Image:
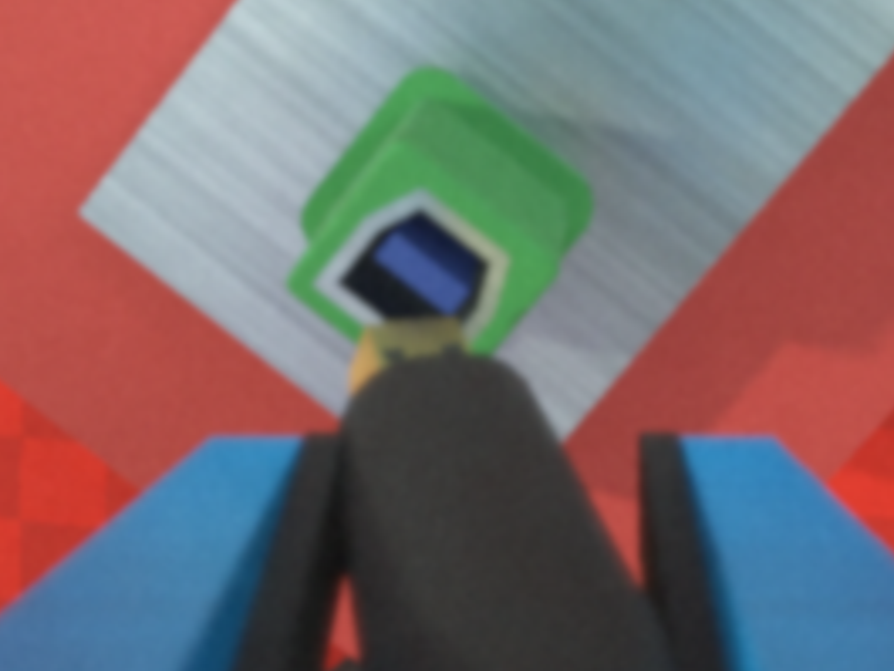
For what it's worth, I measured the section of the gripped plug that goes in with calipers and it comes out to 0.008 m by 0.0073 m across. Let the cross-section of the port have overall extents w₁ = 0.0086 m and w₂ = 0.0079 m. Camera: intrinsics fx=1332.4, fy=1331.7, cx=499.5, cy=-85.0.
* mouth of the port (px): (420, 278)
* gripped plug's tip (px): (412, 376)
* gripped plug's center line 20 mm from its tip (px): (463, 532)
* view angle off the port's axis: 22.8°
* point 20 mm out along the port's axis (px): (365, 422)
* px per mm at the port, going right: 15.0
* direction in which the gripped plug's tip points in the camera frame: [-0.19, -0.04, 0.98]
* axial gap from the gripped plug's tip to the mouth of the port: 6 mm
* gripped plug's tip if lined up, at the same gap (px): (407, 312)
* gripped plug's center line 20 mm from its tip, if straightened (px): (349, 562)
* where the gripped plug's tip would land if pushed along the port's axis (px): (425, 338)
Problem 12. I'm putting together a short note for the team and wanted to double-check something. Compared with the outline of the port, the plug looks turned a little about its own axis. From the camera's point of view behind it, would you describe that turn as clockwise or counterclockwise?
Counterclockwise
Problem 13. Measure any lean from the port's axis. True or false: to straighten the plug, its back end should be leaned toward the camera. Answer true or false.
false
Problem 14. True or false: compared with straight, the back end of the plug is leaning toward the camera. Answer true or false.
true
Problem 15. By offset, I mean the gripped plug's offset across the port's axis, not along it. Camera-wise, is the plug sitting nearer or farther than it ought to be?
farther
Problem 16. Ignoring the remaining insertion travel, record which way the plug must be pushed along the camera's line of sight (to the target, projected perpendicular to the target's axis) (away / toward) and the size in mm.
Toward, 4 mm
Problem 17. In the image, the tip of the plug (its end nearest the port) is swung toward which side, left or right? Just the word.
left
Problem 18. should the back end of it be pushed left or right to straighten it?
left
